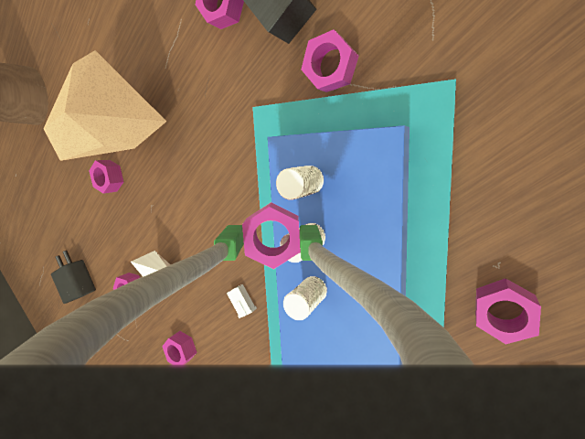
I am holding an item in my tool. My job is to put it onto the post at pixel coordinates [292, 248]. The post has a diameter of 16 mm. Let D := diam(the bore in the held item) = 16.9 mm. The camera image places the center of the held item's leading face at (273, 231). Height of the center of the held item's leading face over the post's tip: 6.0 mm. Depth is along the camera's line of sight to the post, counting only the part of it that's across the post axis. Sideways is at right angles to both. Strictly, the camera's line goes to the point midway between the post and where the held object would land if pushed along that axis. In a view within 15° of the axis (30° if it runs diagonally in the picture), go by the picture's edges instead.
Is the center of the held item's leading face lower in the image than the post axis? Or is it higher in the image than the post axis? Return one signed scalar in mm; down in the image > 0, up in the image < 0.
-12

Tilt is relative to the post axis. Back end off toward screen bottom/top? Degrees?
Toward screen bottom, 13°

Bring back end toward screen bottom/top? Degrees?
Toward screen top, 13°

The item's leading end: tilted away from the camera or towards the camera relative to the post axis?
away

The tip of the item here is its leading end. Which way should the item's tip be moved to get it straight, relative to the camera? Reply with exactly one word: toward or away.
toward

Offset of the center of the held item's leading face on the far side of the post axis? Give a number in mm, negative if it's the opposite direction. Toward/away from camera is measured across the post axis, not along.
2

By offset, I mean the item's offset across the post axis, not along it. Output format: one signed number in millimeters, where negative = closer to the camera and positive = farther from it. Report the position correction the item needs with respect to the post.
-2
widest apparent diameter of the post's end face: 28 px
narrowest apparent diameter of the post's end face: 24 px
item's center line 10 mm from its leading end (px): (272, 236)
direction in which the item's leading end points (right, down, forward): [0.00, -0.21, 0.98]
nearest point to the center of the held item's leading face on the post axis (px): (286, 251)
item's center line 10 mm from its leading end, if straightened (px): (262, 236)
